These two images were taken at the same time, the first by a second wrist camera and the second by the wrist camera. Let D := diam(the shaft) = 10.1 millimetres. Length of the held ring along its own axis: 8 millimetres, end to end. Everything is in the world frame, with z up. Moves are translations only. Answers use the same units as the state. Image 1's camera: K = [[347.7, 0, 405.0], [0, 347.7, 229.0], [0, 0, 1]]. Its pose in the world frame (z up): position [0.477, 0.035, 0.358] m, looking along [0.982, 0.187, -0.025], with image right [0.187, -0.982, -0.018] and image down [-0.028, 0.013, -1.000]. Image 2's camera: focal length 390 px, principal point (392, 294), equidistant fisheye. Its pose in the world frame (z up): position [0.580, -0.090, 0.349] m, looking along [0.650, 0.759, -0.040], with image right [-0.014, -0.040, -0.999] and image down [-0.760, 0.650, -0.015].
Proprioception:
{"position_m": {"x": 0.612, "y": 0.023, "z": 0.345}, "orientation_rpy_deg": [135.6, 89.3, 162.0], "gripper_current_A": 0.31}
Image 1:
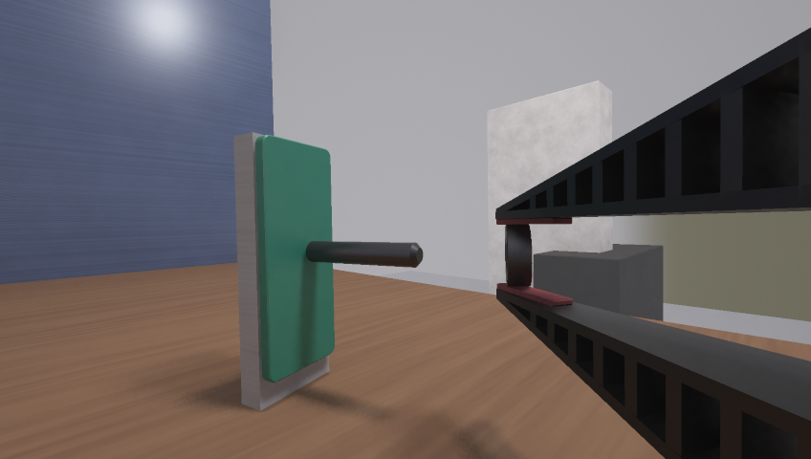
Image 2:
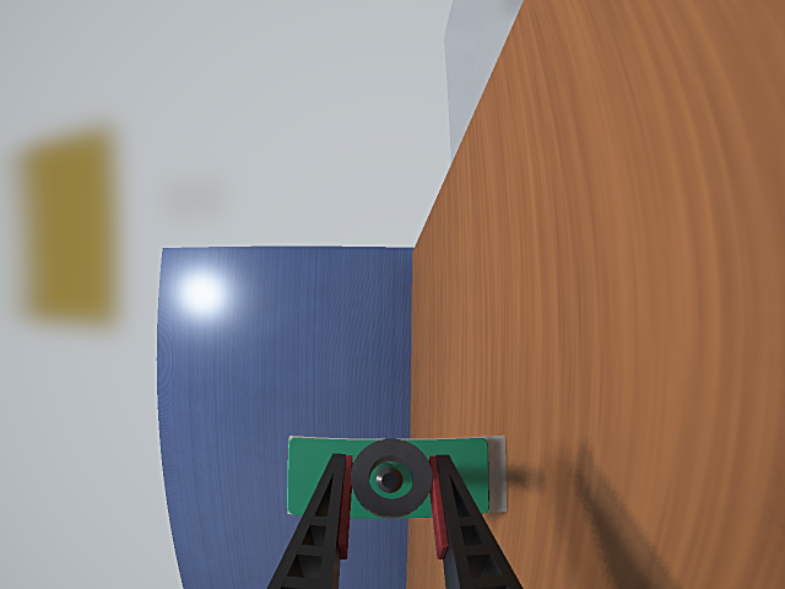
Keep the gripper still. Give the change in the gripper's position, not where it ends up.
{"x": 0.000, "y": 0.000, "z": 0.000}

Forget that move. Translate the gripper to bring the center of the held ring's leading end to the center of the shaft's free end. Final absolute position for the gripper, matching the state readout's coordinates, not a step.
{"x": 0.620, "y": 0.055, "z": 0.344}

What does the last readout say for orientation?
[135.6, 89.3, 162.0]
